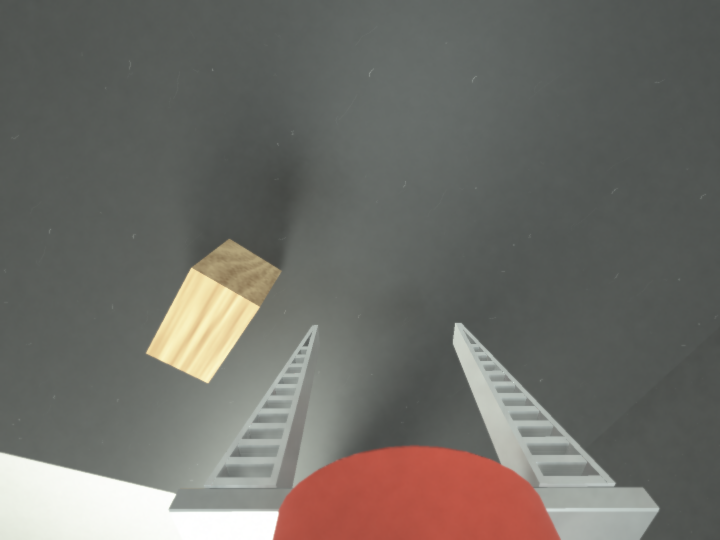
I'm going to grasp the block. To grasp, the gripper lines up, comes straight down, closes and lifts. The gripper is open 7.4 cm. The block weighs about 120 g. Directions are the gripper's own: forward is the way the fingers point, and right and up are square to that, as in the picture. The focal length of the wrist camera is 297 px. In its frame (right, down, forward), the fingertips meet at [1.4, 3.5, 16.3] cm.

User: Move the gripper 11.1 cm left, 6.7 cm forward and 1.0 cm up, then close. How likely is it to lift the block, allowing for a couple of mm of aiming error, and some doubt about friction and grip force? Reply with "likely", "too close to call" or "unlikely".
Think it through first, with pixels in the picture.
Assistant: Open fingertips: [183, 271] and [280, 269]
Their height above the table: 1.4 cm
Way in: clear.
The fingers overlap it by 4.1 cm from their tips.
Width at the pads: 5.7 cm
Once gripped, the pads press on it about 15° from head-on.
Weight: about 120 g
Center of mass: [219, 309], 2.8 cm horizontally from the middle of where it's gripped
The pads can hold that.
Answer: likely
